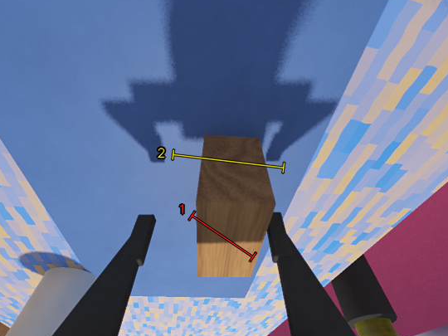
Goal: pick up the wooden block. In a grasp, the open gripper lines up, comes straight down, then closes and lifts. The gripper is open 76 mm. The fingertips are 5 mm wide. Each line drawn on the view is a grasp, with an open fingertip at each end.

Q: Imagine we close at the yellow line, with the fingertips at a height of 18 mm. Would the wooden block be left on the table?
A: No.
